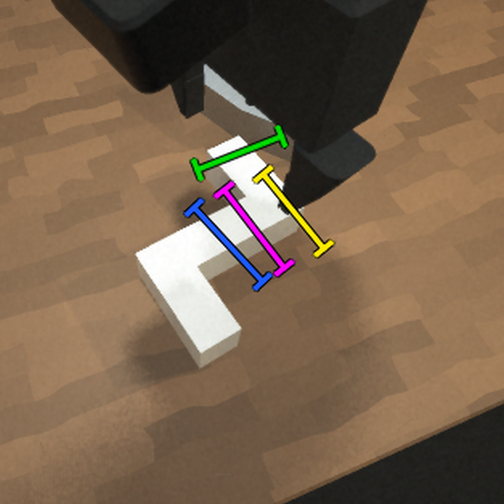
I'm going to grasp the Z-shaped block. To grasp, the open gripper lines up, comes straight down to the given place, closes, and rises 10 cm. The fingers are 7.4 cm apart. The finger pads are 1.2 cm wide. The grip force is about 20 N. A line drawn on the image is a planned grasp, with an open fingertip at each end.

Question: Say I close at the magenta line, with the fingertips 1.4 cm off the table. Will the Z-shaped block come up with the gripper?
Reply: No.
